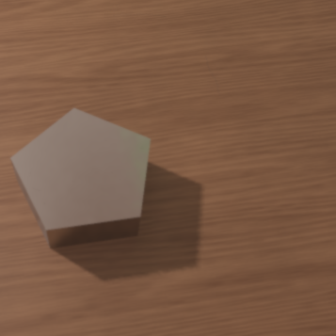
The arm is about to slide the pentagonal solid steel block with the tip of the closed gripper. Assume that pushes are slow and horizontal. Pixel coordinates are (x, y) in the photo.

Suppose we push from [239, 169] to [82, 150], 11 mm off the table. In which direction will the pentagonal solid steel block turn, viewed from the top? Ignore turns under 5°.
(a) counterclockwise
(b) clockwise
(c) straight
a
